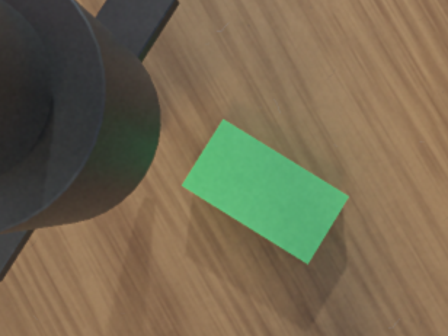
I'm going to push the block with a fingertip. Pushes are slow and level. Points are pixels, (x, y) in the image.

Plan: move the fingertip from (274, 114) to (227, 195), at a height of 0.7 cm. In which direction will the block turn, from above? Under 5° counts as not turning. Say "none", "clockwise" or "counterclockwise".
counterclockwise
